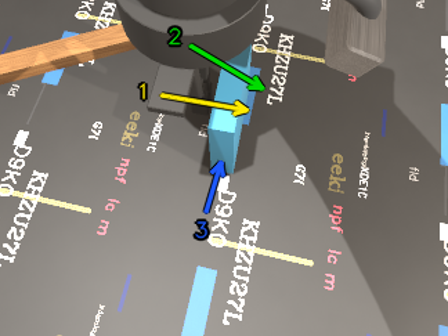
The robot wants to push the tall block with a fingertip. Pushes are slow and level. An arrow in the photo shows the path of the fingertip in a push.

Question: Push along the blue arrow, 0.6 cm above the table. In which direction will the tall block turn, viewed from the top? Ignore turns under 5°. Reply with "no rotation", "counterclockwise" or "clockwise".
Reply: no rotation
